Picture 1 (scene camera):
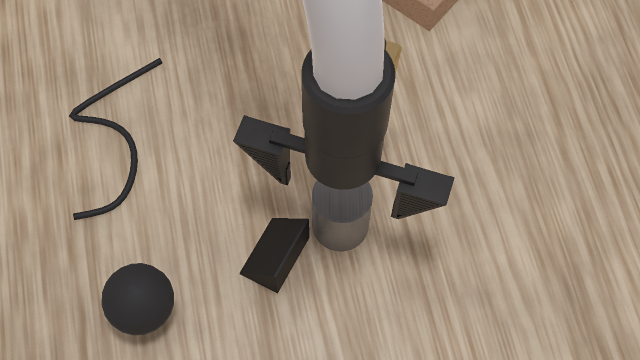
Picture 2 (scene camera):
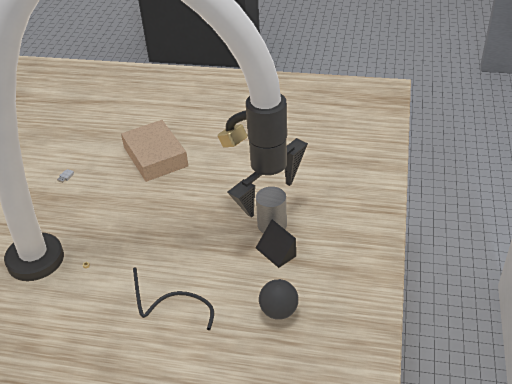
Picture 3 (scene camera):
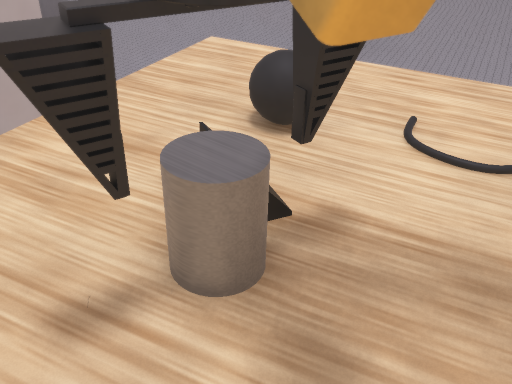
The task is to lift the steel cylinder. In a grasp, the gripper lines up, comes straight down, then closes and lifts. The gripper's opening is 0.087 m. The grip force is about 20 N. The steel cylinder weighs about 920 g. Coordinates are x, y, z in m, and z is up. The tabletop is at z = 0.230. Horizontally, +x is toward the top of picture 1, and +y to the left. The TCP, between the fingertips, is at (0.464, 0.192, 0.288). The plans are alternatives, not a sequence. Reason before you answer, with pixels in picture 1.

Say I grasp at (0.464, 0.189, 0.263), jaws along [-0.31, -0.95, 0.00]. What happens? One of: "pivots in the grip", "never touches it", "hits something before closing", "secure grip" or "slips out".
Open fingertips: (293, 193) and (393, 223)
Their height above the table: 0.033 m
Way in: clear.
The fingers overlap it by 0.031 m from their tips.
Width at the pads: 0.048 m
Once gripped, the pads press on it head-on.
Weight: about 920 g
Center of mass: (341, 210), 0.002 m horizontally from the middle of where it's gripped
The pads can hold that.
Answer: secure grip

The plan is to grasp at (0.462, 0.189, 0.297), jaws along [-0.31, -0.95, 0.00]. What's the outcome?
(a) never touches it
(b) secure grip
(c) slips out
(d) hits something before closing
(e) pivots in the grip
Open fingertips: (292, 178) and (396, 209)
Their height above the table: 0.067 m
Way in: clear.
Between the pads: nothing. They close 0.004 m short of it.
Answer: a

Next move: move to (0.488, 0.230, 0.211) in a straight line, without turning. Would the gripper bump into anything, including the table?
Path of the gripper's tip: (340, 196) to (294, 207)
Height above the table: 0.058 m to -0.019 m
After 0.036 m, a finger hits the steel cylinder at (369, 220).
Answer: Yes

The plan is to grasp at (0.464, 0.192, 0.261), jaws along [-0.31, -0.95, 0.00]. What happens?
Open fingertips: (290, 195) and (389, 225)
Their height above the table: 0.031 m
Way in: clear.
The fingers overlap it by 0.032 m from their tips.
Width at the pads: 0.048 m
Once gripped, the pads press on it head-on.
Weight: about 920 g
Center of mass: (341, 210), 0.000 m horizontally from the middle of where it's gripped
The pads can hold that.
Answer: It's held firmly, and lifts cleanly.

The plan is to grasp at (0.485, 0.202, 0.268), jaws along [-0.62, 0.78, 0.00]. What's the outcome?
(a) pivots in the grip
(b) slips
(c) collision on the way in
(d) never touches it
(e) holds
Open fingertips: (286, 213) and (367, 155)
Their height above the table: 0.038 m
Way in: clear.
The fingers overlap it by 0.025 m from their tips.
They meet a corner or a slope.
That's too steep for friction to hold.
Answer: b

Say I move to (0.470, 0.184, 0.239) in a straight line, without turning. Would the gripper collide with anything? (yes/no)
Path of the gripper's tip: (340, 196) to (347, 213)
Height above the table: 0.058 m to 0.009 m
Nothing is in the way.
Answer: no
